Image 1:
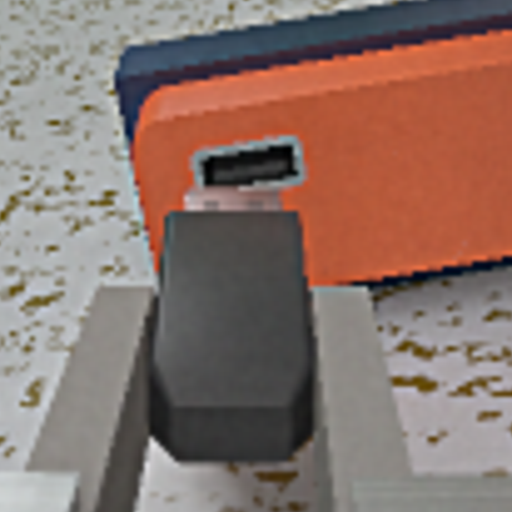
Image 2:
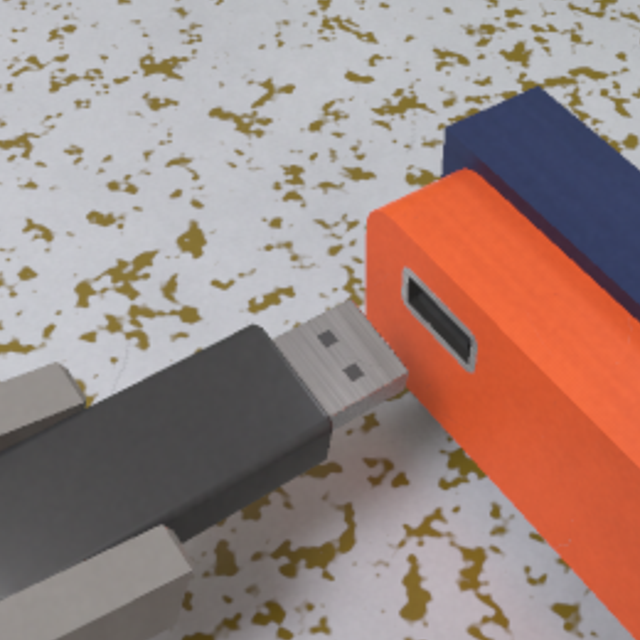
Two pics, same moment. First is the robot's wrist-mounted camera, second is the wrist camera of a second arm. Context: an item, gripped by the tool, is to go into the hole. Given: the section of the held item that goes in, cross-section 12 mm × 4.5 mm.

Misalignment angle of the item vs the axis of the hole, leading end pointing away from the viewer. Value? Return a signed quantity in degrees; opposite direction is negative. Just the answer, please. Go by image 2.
0.4

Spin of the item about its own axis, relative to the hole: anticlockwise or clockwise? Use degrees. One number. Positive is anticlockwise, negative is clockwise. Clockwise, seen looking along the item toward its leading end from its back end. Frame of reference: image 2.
-9.8

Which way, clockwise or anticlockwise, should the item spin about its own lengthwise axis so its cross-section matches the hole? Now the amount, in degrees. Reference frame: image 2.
9.8° anticlockwise

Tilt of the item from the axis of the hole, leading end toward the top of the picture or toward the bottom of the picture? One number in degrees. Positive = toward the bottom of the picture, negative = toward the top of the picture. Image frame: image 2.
-0.6

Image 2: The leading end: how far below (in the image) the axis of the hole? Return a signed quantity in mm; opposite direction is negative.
-1

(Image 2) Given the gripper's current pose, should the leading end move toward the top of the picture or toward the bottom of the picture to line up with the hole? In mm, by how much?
1 mm down

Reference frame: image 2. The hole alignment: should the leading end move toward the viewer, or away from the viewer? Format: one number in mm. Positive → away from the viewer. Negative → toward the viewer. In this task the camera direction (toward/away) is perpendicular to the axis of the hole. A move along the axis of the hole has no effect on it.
-3

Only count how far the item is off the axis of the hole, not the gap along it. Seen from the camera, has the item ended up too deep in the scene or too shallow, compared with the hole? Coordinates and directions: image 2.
Too deep
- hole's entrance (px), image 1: (248, 167)
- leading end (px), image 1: (233, 203)
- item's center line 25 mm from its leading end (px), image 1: (232, 293)
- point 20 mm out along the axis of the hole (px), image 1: (247, 230)
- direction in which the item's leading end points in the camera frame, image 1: [-0.01, -0.34, 0.94]
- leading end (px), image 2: (378, 343)
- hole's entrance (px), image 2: (438, 319)
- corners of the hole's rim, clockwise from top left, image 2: (408, 274), (471, 339), (468, 365), (407, 301)
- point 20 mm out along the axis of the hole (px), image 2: (296, 395)
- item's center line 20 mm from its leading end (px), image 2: (233, 422)
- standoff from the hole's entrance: 7 mm
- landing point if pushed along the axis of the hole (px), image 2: (427, 318)
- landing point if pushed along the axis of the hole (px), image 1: (234, 182)
